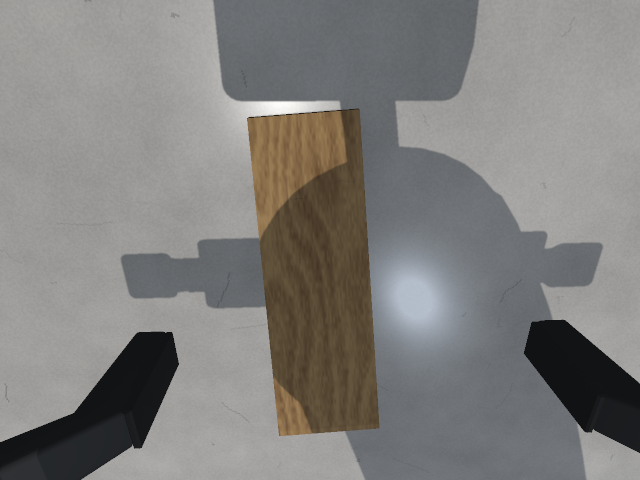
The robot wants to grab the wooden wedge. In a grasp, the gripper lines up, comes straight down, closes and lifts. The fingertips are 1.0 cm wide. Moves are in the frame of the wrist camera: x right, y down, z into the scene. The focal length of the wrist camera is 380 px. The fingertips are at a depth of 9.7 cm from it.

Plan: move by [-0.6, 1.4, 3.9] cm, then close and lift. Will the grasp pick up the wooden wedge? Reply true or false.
true

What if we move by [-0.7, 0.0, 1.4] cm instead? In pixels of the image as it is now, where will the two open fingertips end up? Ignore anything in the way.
[169, 334] and [477, 325]
